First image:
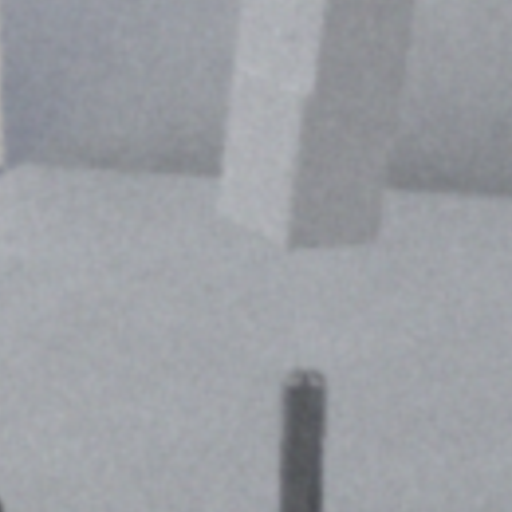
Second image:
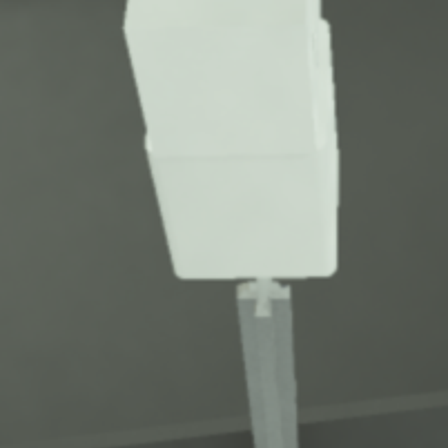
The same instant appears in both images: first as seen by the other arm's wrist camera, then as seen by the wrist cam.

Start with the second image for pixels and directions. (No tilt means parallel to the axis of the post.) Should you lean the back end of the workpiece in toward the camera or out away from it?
toward

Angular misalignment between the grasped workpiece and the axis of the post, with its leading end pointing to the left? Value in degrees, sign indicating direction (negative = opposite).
-2

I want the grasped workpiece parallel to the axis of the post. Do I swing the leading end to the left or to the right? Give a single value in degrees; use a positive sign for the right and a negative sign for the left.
-2

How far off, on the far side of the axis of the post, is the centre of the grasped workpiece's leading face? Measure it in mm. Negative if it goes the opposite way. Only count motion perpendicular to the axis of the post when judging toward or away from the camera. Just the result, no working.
-1.3

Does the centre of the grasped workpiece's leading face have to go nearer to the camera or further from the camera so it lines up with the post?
Further

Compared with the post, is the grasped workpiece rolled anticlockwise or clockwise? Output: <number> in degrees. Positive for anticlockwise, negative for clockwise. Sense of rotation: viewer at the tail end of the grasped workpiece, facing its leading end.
0

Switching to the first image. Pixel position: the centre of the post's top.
(303, 369)

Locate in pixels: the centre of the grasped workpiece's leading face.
(297, 228)

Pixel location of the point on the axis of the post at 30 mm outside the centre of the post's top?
(307, 137)

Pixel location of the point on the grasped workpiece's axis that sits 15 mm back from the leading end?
(313, 111)

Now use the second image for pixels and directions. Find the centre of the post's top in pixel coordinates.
(263, 286)

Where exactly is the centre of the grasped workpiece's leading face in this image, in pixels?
(258, 213)

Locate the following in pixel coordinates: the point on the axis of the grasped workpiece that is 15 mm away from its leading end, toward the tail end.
(244, 114)

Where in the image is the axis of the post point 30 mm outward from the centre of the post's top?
(250, 139)

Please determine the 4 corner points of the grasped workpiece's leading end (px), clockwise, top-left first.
(186, 154), (337, 151), (336, 278), (174, 280)

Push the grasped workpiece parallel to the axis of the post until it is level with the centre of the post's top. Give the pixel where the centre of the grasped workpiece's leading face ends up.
(265, 297)

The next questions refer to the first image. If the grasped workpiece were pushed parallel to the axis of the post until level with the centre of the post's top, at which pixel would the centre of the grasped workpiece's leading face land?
(295, 368)

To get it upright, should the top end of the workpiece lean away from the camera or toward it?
away

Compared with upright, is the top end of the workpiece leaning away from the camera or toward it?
toward
